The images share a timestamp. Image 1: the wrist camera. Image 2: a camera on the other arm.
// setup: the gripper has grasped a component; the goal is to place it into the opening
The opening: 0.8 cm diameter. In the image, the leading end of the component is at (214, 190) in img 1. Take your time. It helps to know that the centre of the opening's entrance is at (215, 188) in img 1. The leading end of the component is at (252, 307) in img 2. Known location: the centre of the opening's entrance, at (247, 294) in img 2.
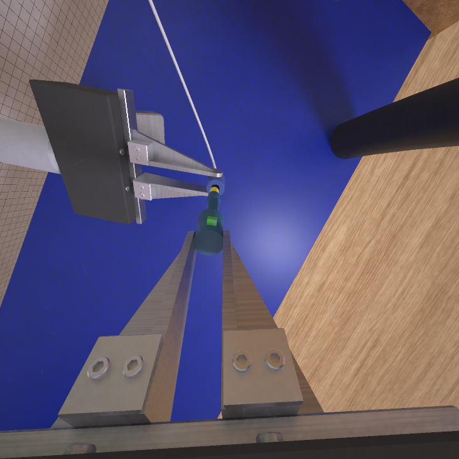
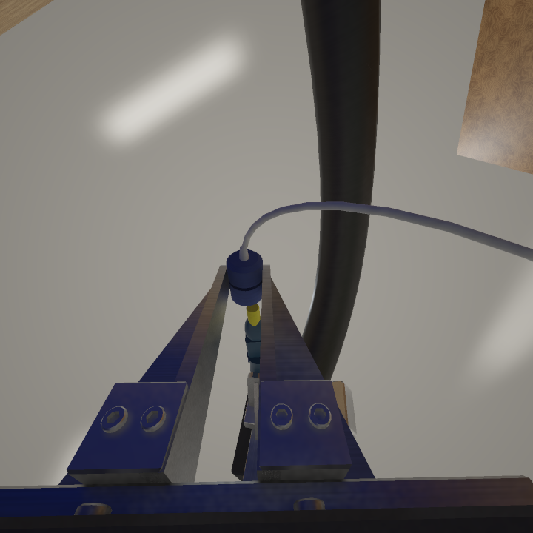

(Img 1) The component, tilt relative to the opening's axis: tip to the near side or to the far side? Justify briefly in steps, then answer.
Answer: If it were straight, the component would be seen about 24° from end-on
It's seen about 22° from end-on
Its tail end leans 24 - 22 = 2° to the near side, so its tip points to the far side
So: far side

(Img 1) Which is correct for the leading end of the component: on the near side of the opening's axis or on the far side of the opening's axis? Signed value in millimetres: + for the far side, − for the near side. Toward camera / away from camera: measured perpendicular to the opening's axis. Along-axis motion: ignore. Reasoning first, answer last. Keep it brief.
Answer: Img 1: tip at (214, 190), opening at (215, 188)
Img 2: tip at (252, 307), opening at (247, 294)
Let g be the gap along the axis, d the offset away from img 1's camera, and s the offset to the right in img 1
s ≈ -0.5 mm
In img 1 it looks 2.0 mm out along the axis: 0.4 g + 0.92 d = 2.0
In img 2 it looks 7.6 mm out along the axis: 0.67 g - 0.08 d - 0.74 s = 7.6
Solving: g = 10.5 mm, d = -2.4 mm
So: -2.4

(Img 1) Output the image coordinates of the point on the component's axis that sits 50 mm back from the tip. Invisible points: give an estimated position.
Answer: (211, 219)

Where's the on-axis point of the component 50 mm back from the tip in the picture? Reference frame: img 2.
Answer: (258, 351)

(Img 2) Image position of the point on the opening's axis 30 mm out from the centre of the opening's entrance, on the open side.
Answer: (250, 326)

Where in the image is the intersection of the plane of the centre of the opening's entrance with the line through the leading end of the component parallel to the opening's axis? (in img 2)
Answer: (251, 294)

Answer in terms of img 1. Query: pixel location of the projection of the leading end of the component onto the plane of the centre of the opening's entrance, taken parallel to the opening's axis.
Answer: (215, 186)

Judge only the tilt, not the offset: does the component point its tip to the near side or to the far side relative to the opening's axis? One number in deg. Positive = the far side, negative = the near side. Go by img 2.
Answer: -1
